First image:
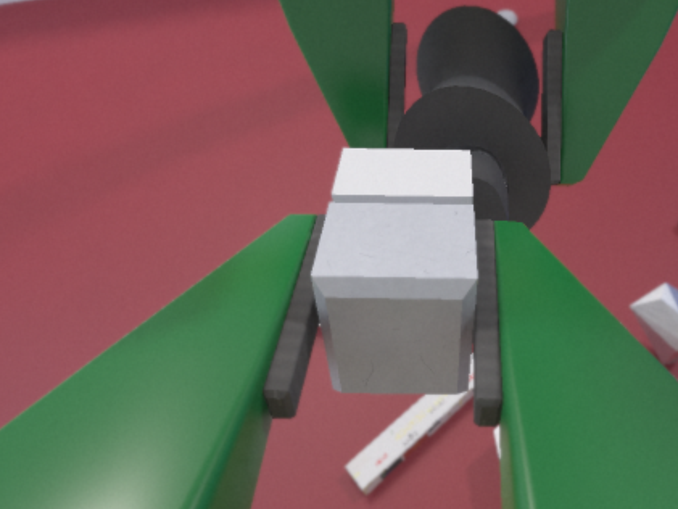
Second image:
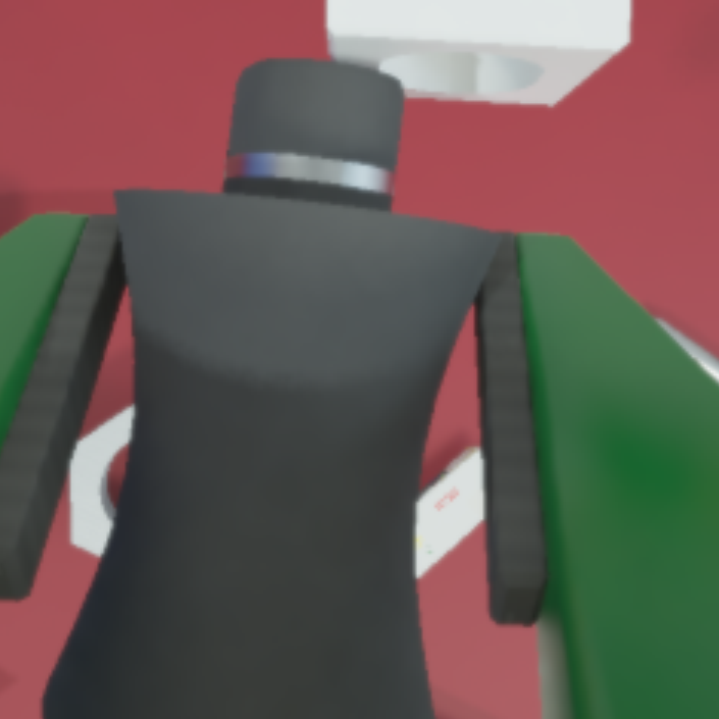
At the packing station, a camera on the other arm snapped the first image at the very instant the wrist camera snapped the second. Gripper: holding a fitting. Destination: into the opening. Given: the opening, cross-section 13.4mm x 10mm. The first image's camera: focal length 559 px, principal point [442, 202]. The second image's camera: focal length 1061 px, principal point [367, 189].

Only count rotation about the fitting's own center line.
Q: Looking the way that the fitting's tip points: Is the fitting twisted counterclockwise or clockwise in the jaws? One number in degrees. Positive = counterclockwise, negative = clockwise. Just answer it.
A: -21.9
